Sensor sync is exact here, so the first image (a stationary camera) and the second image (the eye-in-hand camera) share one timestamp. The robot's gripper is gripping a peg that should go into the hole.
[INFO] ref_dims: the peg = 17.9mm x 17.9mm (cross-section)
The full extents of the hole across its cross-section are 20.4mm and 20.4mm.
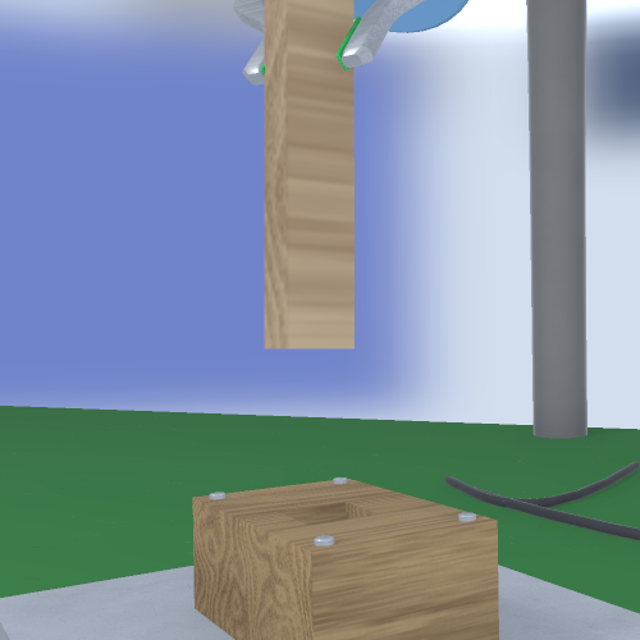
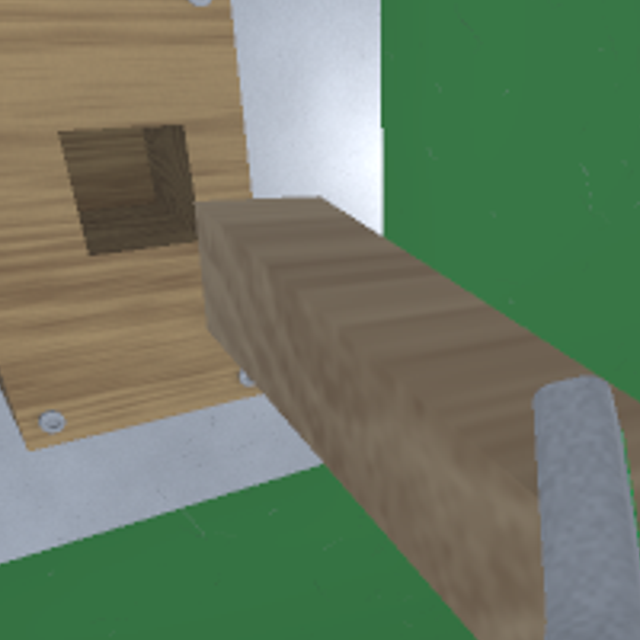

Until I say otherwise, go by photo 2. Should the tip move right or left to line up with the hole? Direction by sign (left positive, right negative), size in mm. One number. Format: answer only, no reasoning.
+5
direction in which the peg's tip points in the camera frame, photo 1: [0.00, 1.00, -0.02]
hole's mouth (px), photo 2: [135, 190]
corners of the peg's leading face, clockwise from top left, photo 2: [194, 201], [319, 195], [320, 314], [207, 329]
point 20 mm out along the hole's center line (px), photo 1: [327, 437]
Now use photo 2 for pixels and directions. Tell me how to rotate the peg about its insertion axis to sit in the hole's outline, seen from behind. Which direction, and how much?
Counterclockwise, 3.1 degrees
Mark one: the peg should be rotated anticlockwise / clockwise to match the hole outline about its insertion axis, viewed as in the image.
anticlockwise
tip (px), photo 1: [308, 348]
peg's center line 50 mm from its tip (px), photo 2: [450, 425]
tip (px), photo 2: [263, 263]
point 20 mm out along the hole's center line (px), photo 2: [173, 222]
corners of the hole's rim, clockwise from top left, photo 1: [276, 512], [344, 502], [381, 514], [309, 525]
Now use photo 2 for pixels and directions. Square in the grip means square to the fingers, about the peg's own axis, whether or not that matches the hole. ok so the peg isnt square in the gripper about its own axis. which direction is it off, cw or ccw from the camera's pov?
cw
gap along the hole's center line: 44 mm
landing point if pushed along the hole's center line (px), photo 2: [164, 186]
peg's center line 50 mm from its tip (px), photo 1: [308, 158]
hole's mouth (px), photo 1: [328, 513]
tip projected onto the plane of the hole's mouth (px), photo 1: [311, 515]
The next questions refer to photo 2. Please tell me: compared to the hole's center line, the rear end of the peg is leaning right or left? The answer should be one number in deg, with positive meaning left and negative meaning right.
+1.3
